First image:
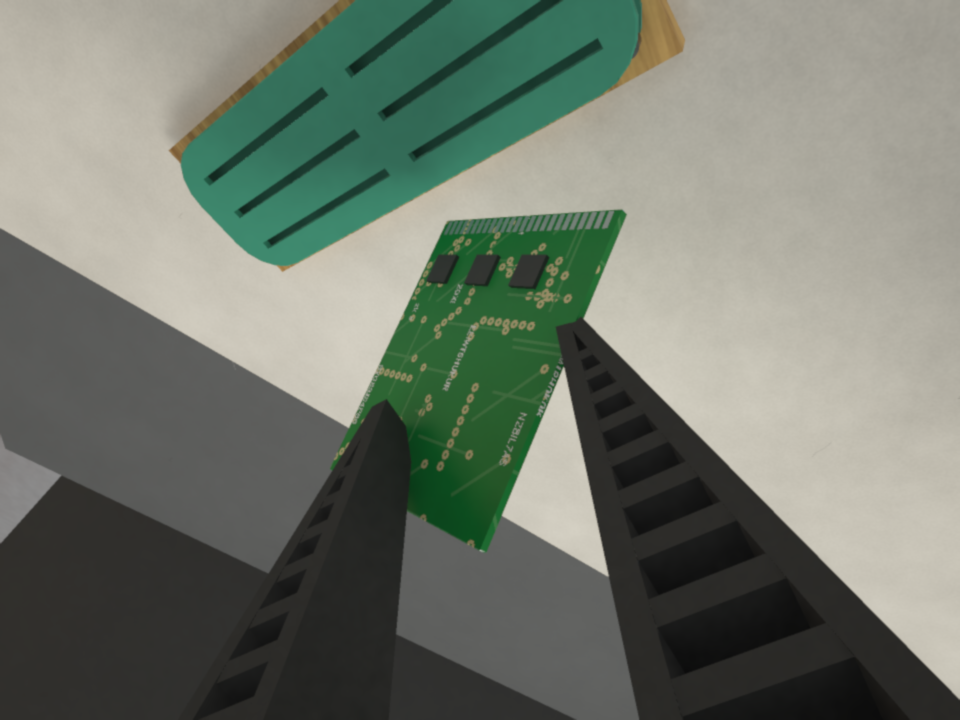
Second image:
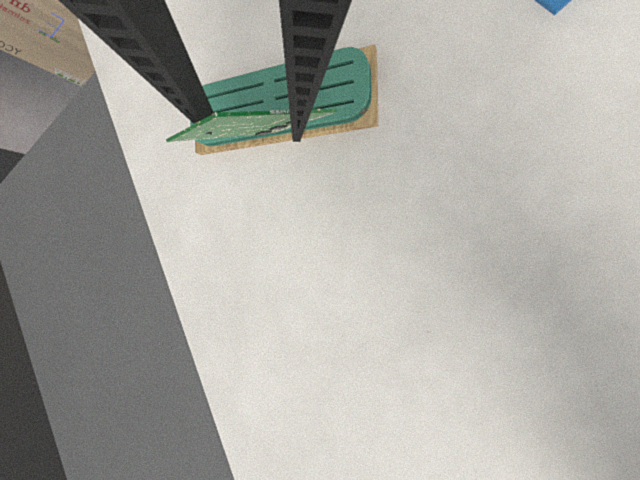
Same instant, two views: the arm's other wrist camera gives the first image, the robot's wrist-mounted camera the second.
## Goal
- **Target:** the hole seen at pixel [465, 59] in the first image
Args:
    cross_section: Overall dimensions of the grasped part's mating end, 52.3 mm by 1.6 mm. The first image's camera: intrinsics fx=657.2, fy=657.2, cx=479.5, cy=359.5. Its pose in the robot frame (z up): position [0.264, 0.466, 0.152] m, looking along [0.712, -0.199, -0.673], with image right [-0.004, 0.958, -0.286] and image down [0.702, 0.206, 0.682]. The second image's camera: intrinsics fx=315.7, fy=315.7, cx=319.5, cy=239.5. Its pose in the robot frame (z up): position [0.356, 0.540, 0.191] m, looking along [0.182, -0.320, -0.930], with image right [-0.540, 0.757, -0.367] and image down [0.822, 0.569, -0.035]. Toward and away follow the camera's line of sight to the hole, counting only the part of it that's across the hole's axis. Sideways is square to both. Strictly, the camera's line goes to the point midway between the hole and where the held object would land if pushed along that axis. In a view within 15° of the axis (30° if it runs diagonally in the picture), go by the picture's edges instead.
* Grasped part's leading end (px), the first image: (524, 217)
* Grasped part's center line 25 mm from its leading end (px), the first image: (476, 323)
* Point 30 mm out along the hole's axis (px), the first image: (415, 120)
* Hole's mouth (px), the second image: (312, 90)
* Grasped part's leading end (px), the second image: (301, 122)
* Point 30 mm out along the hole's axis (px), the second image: (289, 63)
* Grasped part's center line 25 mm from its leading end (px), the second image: (264, 124)
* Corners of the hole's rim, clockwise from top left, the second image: (274, 96), (353, 79), (353, 83), (274, 100)
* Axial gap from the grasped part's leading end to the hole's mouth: 22.4 mm
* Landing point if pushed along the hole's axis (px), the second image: (317, 136)
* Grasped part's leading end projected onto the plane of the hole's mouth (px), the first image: (547, 165)

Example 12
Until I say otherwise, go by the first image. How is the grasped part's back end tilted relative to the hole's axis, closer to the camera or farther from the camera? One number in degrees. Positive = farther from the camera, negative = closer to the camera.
31.3

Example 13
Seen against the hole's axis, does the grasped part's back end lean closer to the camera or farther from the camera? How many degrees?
31.3° farther

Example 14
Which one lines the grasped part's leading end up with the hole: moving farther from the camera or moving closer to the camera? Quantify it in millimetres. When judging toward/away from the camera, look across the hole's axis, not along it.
10.0 mm closer

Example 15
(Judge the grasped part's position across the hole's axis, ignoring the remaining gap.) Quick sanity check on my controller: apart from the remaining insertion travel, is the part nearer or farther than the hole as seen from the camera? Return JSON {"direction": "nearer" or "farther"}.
{"direction": "farther"}

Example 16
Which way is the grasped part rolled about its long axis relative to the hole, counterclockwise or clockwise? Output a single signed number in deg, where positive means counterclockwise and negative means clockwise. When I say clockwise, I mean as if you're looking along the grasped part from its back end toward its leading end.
-1.5

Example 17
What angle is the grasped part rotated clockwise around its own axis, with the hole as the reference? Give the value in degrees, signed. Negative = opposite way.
1.5
